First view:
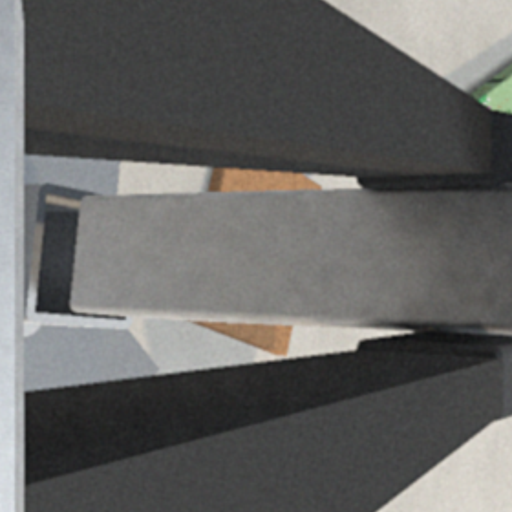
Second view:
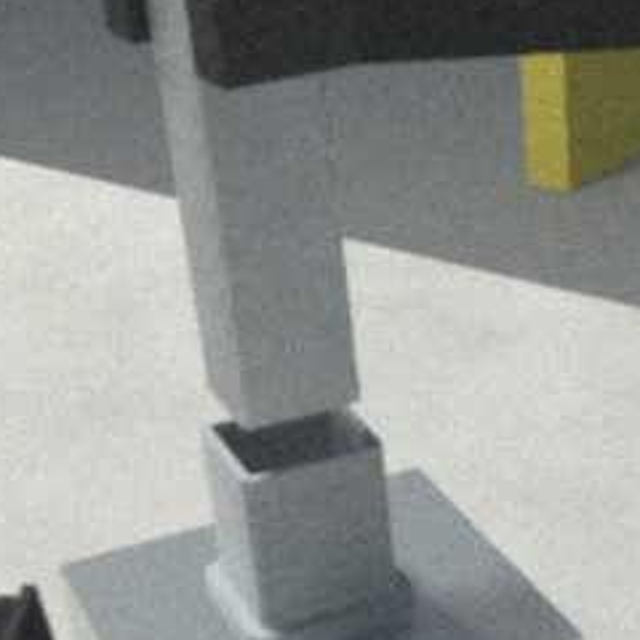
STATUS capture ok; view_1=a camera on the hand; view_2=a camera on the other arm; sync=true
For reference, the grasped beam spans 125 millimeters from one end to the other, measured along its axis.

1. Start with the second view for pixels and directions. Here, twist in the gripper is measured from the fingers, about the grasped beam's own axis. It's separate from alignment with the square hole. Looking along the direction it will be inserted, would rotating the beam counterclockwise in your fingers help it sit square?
Yes
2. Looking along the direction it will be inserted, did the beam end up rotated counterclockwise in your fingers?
No
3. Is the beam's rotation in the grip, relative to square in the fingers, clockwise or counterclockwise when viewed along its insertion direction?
Clockwise
